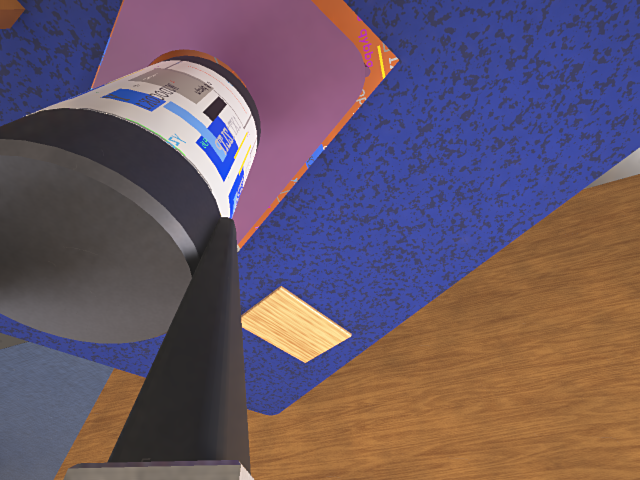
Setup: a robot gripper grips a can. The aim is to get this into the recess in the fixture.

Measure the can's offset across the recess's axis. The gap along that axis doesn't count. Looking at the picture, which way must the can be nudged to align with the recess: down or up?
Down

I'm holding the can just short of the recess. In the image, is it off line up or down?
up

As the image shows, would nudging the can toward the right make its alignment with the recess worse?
Yes
